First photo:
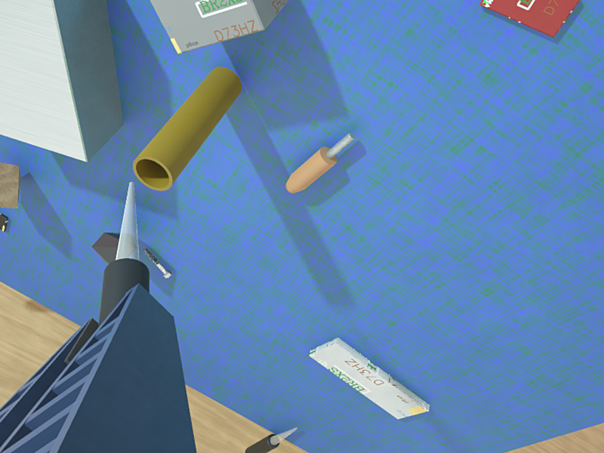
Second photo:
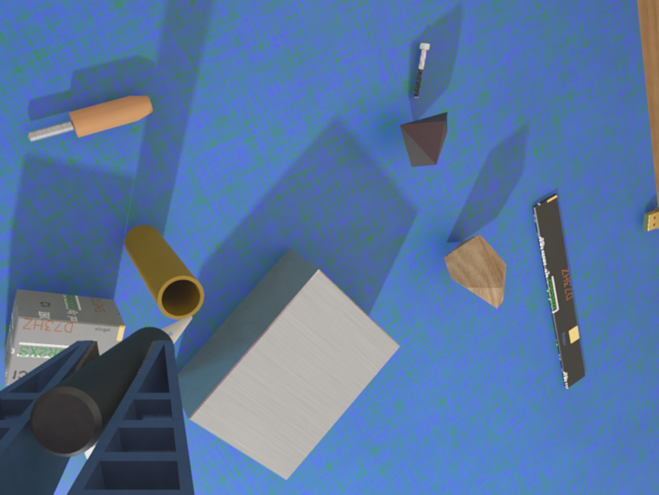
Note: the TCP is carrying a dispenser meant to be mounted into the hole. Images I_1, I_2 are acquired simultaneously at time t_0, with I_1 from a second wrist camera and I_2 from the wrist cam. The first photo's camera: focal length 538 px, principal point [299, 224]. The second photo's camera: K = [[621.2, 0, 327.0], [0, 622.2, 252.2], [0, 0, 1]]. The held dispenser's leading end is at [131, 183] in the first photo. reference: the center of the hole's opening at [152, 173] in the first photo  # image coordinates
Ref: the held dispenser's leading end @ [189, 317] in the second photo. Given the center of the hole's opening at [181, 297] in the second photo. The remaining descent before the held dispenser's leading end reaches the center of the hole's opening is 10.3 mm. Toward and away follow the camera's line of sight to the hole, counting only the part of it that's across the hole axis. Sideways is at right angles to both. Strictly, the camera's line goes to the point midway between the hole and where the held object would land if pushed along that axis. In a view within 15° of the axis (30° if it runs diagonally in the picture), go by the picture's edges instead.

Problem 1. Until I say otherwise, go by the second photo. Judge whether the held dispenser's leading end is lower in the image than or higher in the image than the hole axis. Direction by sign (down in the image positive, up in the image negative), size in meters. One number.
+0.004
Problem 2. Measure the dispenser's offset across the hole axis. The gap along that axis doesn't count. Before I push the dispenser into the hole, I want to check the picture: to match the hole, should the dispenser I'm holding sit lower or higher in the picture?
higher
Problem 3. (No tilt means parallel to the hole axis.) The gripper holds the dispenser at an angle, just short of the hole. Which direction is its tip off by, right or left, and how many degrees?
Right, 25.4 degrees
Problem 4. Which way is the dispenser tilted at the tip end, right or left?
Right
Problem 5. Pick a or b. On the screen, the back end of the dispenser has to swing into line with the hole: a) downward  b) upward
a
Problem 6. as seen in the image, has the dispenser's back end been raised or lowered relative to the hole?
it's been raised.
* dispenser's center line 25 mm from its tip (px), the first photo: [129, 225]
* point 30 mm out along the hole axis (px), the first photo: [111, 225]
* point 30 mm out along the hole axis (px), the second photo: [203, 330]
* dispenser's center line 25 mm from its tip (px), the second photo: [172, 332]
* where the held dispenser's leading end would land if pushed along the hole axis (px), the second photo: [182, 307]
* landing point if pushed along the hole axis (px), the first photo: [145, 167]
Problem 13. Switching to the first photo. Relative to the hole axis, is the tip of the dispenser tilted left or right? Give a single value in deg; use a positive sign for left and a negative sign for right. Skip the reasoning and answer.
+19.3
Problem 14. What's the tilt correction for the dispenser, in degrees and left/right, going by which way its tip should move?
19.3° right
